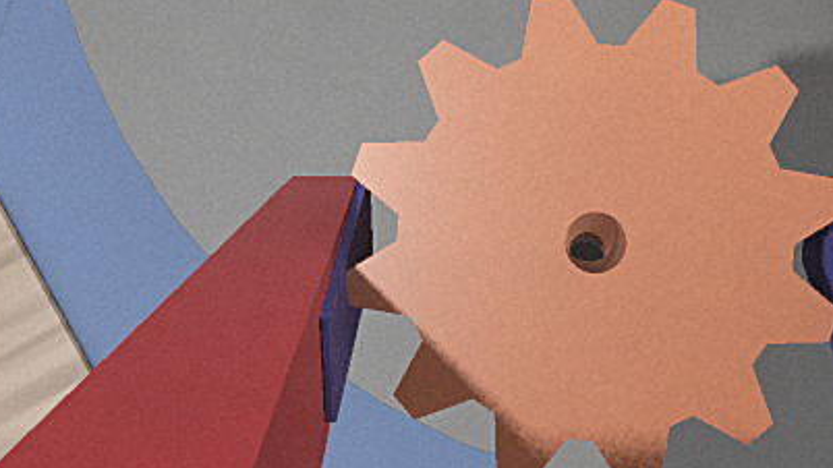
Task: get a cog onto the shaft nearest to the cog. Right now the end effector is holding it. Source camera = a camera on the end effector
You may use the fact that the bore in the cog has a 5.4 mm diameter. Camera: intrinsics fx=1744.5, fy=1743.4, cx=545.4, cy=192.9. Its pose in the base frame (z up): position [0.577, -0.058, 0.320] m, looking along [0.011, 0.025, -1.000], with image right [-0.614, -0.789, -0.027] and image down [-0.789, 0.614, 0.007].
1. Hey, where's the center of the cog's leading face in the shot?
(589, 234)
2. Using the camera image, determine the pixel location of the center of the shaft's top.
(586, 257)
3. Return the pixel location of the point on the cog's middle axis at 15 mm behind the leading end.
(593, 239)
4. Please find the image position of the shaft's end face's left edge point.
(568, 257)
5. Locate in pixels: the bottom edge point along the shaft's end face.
(586, 275)
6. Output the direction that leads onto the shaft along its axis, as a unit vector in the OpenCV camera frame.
[0.03, -0.01, 1.00]
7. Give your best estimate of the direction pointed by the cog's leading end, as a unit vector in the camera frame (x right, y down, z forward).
[0.00, -0.01, 1.00]
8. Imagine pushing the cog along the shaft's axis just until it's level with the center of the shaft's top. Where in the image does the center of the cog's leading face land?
(589, 219)
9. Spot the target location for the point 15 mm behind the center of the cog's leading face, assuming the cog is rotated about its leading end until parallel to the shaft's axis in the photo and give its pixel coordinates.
(588, 239)
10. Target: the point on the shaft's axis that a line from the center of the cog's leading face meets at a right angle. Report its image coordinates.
(584, 287)
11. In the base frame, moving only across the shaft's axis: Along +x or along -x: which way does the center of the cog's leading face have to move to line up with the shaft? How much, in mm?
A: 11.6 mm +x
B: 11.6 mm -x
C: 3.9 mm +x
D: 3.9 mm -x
D
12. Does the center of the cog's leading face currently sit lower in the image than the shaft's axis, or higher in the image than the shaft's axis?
higher
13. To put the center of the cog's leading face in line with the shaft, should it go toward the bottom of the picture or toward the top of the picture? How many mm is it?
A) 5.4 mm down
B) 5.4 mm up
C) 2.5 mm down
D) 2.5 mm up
A
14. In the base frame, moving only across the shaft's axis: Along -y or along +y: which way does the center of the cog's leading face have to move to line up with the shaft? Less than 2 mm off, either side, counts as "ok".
+y
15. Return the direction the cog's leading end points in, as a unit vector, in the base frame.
[0.02, 0.02, -1.00]
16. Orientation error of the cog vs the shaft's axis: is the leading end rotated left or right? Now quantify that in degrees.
left, 2°
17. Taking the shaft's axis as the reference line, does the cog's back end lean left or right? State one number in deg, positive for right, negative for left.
2
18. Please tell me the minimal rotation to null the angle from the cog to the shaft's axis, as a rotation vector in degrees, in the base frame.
[-1, 1, 0]
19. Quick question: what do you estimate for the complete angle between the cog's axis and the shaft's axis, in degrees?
2°
